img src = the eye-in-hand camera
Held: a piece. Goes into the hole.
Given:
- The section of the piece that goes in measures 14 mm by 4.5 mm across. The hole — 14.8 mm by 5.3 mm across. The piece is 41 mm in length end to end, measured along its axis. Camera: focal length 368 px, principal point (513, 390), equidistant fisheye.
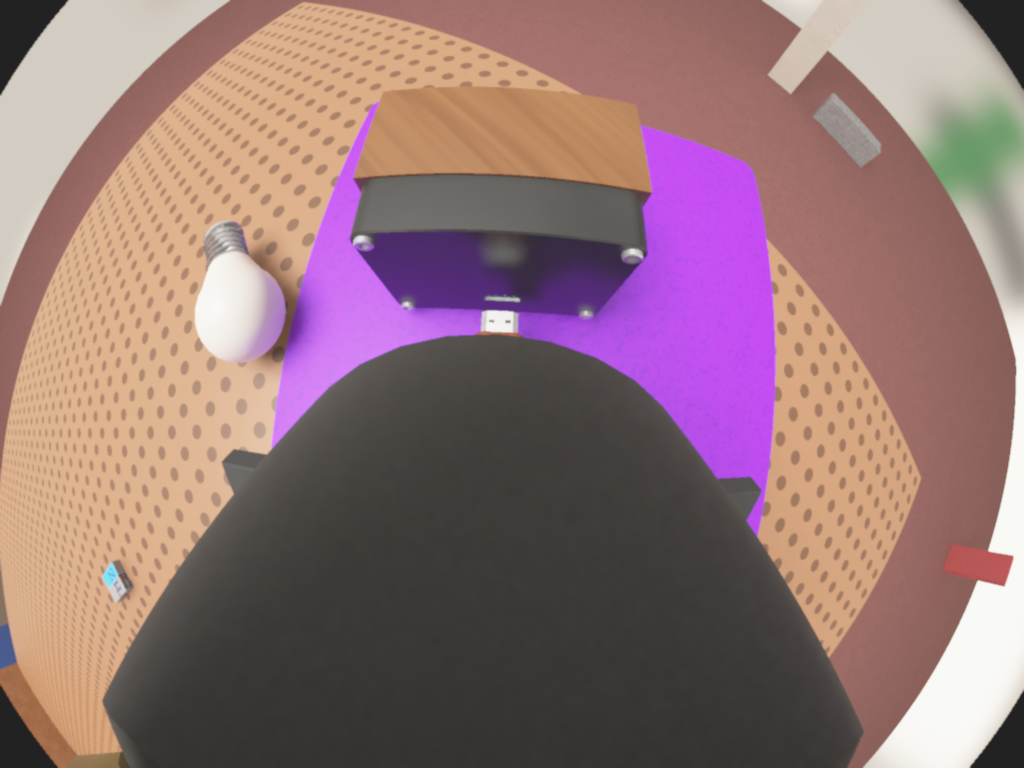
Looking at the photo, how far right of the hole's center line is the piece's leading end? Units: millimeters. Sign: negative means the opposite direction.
-1
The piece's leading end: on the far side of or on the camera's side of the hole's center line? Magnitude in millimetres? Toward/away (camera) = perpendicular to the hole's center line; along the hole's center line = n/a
camera's side, 13 mm
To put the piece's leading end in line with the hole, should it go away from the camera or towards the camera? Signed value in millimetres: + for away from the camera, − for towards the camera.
+13
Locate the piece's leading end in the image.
(500, 312)
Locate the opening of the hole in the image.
(502, 298)
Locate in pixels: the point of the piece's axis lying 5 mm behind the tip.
(499, 324)
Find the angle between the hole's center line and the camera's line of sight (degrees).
70.1°
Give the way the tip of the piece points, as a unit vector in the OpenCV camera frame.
[0.04, -0.99, 0.11]
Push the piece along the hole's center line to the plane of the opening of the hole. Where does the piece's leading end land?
(501, 287)
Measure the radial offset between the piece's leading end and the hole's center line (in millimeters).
13 mm
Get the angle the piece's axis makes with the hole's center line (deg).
0.6°
